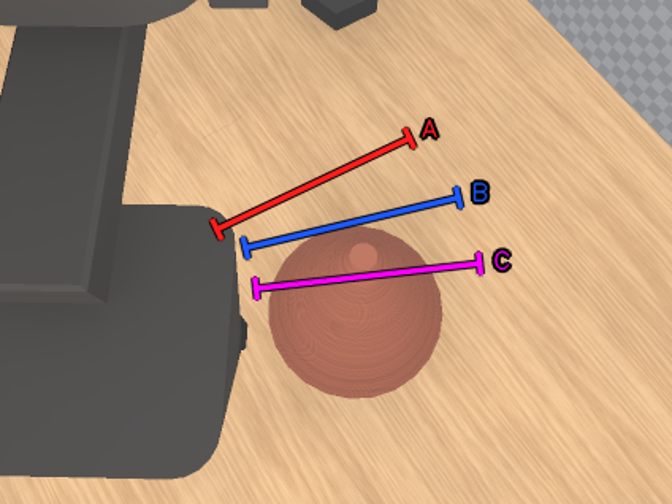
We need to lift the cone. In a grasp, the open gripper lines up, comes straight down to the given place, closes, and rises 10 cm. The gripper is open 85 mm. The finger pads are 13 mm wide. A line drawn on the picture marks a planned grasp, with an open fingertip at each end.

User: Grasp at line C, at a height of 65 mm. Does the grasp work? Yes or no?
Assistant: Yes
